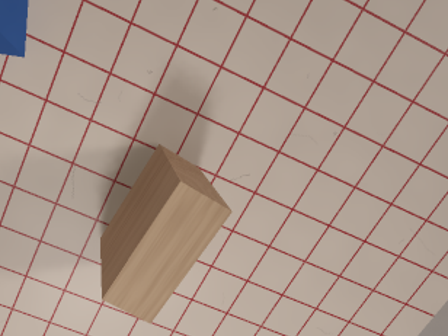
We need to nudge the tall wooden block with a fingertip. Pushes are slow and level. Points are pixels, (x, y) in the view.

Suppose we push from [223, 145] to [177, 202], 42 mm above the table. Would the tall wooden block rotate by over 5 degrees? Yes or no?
No
